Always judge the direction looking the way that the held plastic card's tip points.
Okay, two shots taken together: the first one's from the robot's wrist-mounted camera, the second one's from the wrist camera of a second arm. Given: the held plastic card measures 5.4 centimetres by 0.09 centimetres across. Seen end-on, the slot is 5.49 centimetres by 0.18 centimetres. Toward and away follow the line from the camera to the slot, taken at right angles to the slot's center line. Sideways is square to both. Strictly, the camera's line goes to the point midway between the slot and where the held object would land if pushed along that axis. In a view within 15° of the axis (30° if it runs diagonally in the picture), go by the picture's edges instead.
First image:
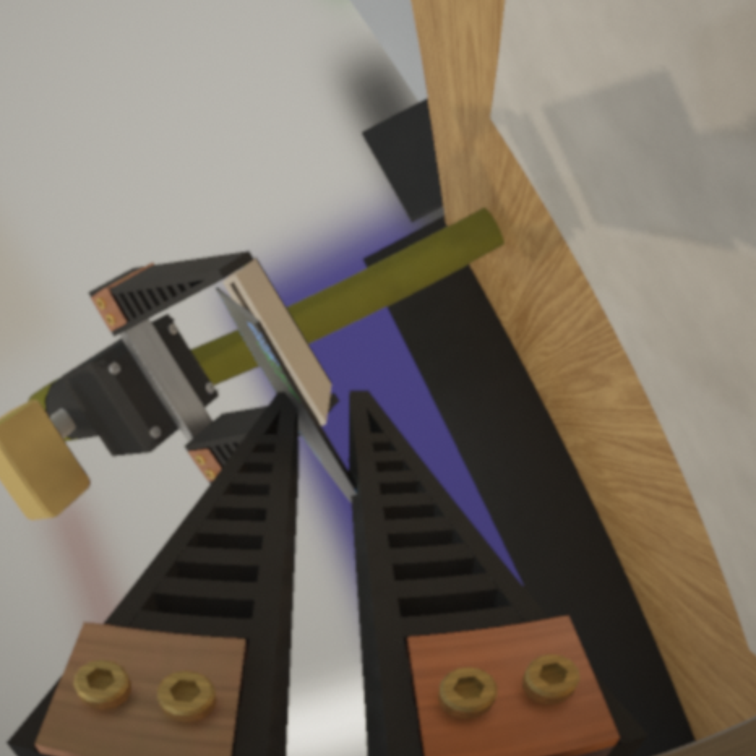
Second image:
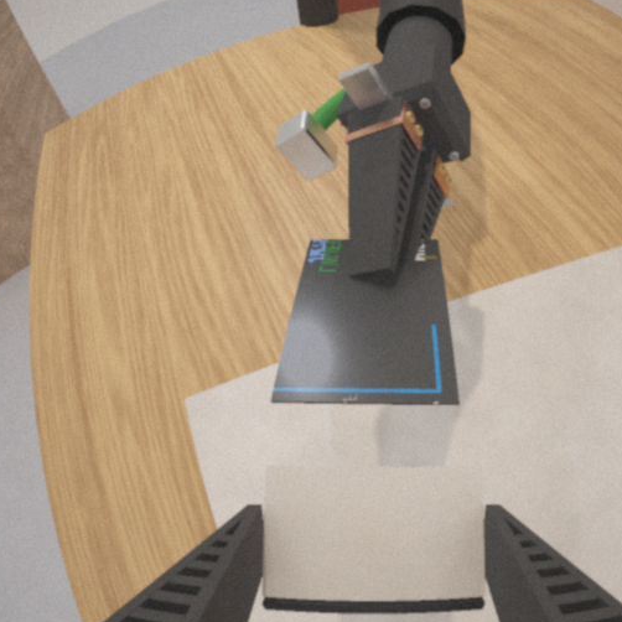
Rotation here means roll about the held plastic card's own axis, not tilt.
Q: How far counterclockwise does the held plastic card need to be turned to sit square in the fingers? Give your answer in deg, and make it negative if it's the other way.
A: -28
